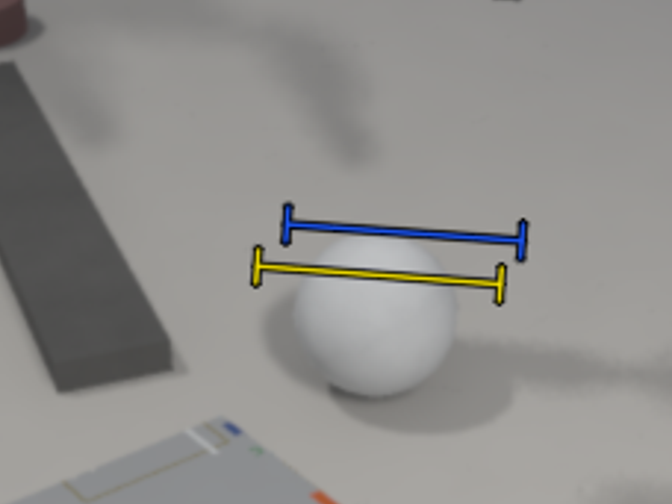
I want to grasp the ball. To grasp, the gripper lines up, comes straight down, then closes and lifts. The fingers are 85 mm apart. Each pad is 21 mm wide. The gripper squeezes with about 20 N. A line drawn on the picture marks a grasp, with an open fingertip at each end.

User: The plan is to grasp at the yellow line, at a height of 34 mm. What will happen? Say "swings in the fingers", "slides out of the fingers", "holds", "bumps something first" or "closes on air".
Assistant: holds
